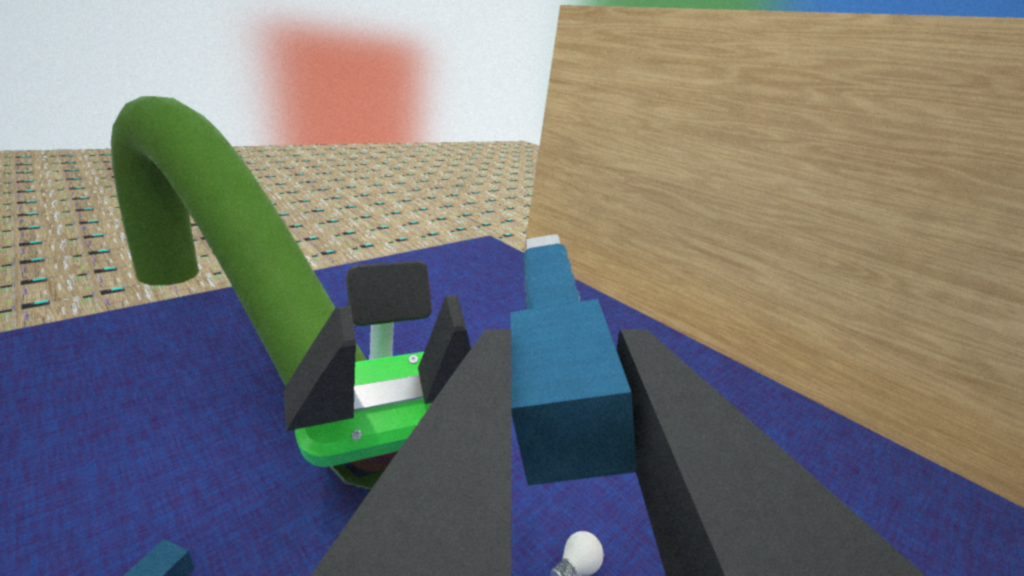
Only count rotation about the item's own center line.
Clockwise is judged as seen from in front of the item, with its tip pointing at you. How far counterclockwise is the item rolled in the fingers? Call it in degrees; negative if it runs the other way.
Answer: -10
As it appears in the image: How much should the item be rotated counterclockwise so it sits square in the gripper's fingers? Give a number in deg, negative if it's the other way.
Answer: -10
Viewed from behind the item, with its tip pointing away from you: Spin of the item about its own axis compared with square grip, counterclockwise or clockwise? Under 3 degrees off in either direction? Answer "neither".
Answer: Counterclockwise
